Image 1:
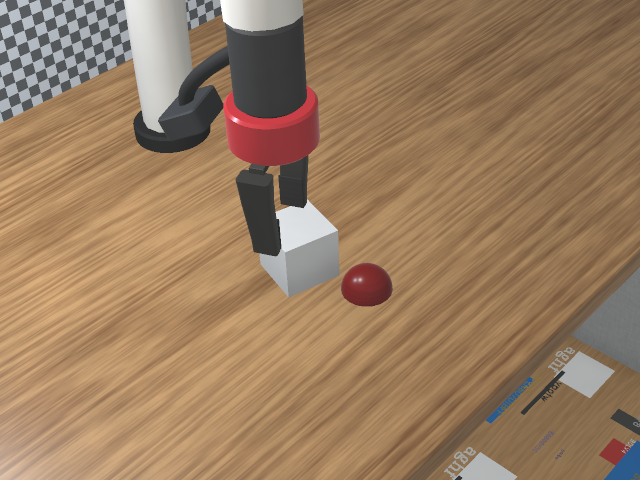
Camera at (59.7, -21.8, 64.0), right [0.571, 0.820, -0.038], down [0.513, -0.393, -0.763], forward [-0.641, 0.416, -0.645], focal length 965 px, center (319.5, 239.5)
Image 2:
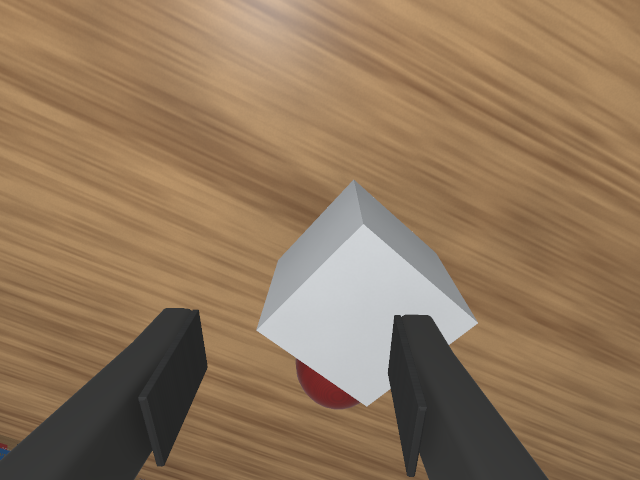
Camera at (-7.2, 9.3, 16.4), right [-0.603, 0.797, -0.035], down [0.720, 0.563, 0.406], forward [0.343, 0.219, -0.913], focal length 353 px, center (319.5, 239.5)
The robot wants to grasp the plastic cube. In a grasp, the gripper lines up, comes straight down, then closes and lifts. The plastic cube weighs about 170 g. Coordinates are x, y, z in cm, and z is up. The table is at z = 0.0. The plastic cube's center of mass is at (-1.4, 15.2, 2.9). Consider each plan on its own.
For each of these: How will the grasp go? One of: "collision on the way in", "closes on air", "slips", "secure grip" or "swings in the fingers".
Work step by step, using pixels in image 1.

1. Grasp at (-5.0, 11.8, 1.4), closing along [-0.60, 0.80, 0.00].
Open fingertips: (238, 273) and (261, 235)
Their height above the table: 1.4 cm
Way in: clear.
The fingers overlap it by 4.4 cm from their tips.
They meet a corner or a slope.
That's too steep for friction to hold.
Answer: slips

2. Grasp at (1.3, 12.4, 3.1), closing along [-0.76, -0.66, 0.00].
Open fingertips: (258, 268) and (319, 277)
Their height above the table: 3.1 cm
Way in: clear.
The fingers overlap it by 2.7 cm from their tips.
They meet a corner or a slope.
That's too steep for friction to hold.
Answer: slips
